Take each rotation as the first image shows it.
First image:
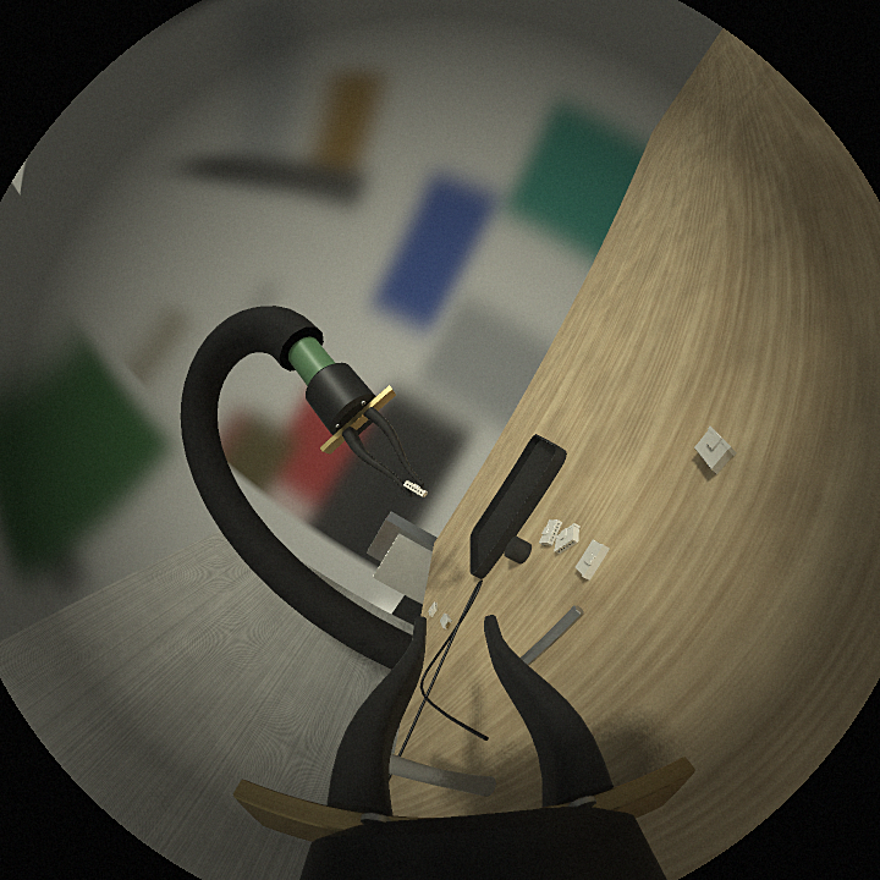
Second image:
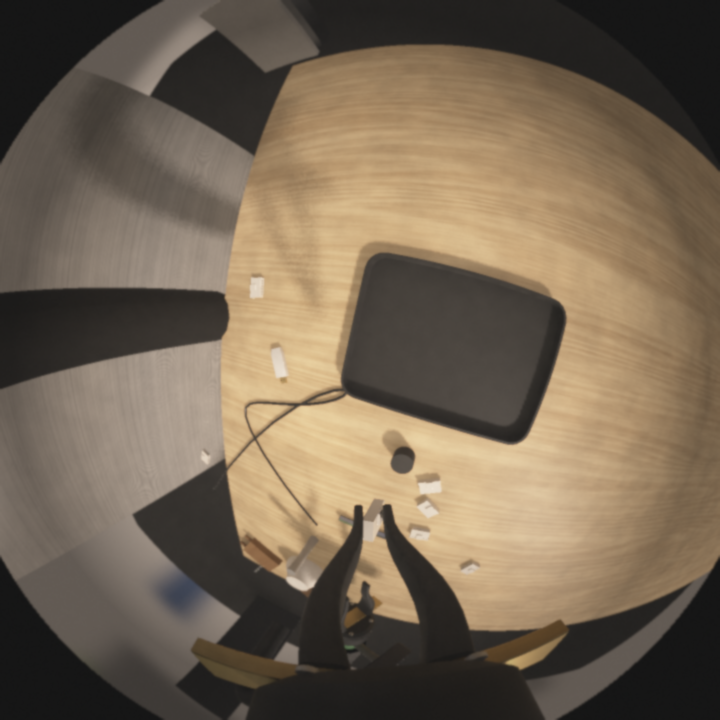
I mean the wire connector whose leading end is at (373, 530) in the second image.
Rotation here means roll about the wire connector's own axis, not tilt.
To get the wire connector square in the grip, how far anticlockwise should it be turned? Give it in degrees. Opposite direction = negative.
-18
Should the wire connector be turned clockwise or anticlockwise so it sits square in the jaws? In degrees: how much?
Clockwise, 18°
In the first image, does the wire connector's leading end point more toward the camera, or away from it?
Toward
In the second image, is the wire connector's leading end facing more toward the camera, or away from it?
Away
